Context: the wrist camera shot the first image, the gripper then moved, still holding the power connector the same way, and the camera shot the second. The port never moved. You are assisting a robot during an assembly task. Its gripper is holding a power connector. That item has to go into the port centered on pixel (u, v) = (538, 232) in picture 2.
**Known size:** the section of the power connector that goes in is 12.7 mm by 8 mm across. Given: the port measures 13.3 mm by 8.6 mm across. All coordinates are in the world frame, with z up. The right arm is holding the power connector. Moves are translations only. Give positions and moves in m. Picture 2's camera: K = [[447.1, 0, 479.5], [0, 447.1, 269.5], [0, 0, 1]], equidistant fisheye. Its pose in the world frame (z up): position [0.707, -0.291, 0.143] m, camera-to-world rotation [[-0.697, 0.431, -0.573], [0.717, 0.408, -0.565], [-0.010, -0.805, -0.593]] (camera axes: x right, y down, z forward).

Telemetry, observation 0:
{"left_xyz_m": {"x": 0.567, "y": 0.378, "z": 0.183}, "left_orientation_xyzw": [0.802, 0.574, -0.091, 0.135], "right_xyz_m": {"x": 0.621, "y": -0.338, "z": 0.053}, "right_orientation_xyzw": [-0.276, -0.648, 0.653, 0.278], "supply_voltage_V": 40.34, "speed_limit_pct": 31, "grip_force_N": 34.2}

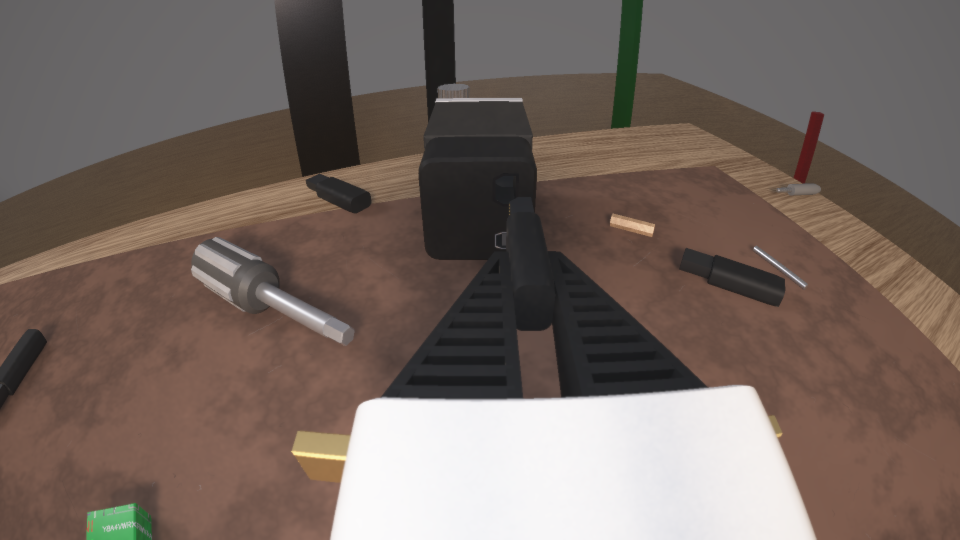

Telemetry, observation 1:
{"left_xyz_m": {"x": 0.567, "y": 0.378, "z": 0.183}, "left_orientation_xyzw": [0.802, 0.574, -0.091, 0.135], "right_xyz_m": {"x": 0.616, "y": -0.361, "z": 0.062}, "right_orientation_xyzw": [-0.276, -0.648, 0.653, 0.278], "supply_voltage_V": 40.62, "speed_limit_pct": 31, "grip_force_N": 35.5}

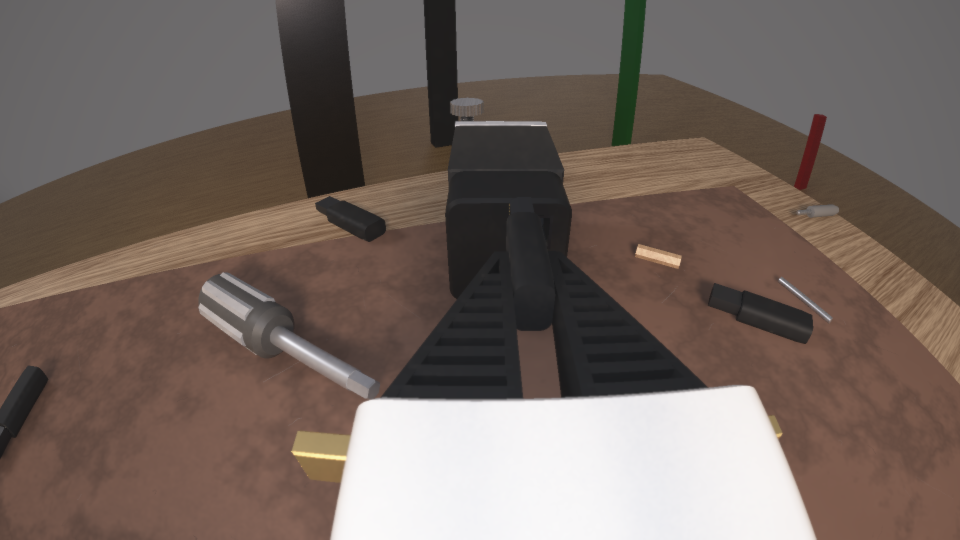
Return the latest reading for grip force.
35.5 N
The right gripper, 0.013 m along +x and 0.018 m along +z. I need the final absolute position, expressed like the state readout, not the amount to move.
{"x": 0.629, "y": -0.361, "z": 0.080}
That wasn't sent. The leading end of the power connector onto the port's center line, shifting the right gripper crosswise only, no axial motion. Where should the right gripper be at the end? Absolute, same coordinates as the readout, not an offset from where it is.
{"x": 0.611, "y": -0.355, "z": 0.052}
